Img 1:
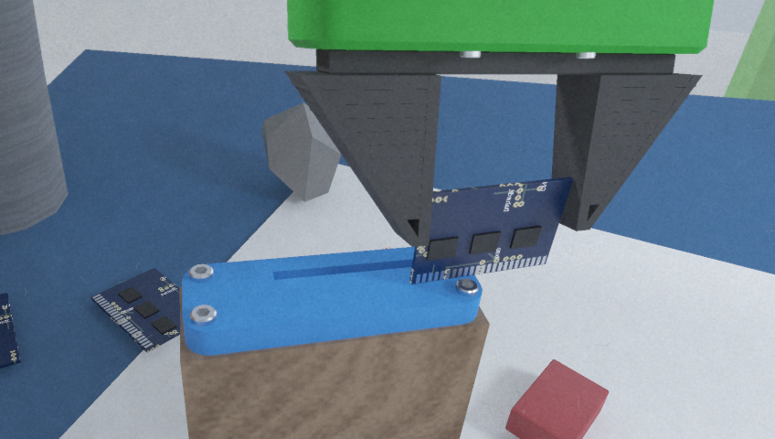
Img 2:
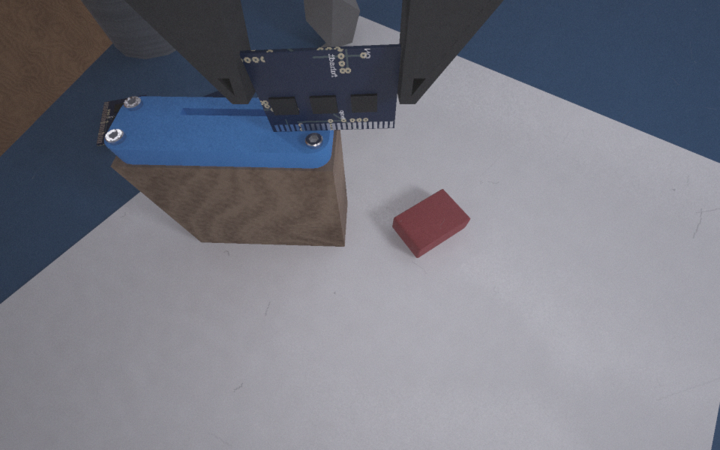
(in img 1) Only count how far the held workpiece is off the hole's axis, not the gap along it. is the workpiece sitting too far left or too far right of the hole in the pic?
too far right
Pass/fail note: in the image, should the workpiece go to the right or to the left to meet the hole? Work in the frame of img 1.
To the left
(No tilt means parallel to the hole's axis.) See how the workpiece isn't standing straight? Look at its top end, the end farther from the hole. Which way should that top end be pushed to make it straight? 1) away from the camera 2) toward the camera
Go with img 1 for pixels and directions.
1
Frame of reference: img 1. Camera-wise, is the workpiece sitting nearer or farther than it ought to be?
farther
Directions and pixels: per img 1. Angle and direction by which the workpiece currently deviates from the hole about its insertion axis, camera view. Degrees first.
2° counterclockwise
